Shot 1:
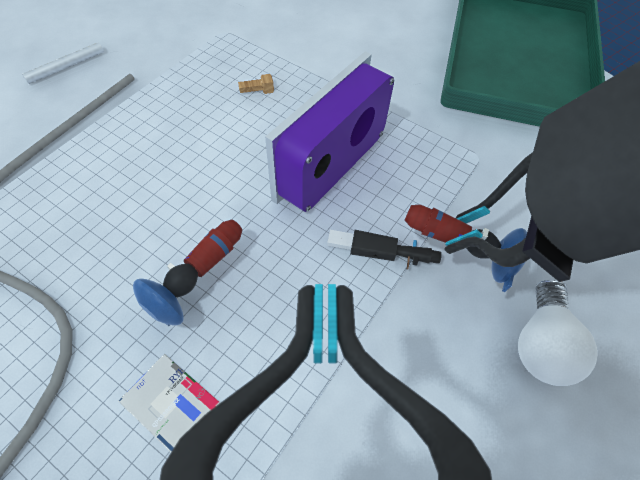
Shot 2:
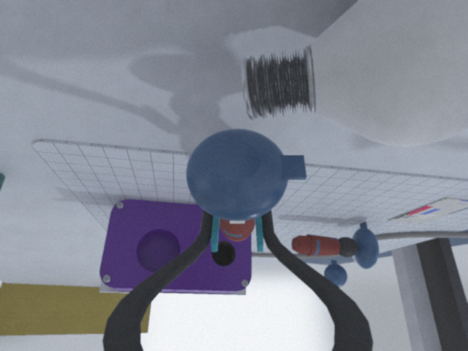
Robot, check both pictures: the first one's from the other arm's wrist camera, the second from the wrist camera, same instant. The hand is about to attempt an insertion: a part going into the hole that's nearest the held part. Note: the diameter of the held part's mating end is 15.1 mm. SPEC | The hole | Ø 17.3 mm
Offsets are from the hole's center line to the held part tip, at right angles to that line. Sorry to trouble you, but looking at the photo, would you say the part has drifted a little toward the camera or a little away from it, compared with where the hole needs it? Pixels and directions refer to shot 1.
away
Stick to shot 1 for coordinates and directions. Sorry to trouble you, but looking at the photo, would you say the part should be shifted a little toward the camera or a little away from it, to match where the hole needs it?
toward
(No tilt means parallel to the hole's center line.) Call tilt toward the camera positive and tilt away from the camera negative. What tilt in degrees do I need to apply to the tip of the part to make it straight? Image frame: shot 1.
-11°
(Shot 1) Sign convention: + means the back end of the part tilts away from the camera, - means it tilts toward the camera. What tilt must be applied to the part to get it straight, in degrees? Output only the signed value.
-11
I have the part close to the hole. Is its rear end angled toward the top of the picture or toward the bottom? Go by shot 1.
Top
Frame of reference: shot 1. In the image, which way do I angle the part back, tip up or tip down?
Tip up
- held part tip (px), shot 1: (407, 212)
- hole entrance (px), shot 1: (322, 166)
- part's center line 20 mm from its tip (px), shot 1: (438, 225)
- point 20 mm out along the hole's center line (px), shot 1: (347, 181)
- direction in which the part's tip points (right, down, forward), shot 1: [-0.91, -0.40, 0.14]
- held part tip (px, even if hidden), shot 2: (237, 230)
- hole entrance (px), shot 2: (223, 253)
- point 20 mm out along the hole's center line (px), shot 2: (229, 248)
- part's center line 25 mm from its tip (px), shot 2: (237, 213)
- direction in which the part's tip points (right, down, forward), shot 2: [0.01, 0.48, 0.88]
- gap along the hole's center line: 61.8 mm
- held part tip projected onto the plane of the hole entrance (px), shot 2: (217, 250)
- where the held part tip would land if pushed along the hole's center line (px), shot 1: (326, 164)
